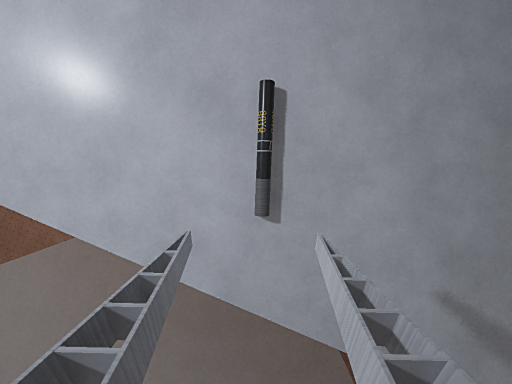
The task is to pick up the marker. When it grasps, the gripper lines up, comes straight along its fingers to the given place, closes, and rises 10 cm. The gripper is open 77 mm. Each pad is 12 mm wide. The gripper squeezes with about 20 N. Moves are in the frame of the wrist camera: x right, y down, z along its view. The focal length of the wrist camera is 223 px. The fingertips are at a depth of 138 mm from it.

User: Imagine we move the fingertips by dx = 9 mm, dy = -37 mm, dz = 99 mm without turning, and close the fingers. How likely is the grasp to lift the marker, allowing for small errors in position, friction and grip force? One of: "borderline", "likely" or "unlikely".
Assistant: borderline
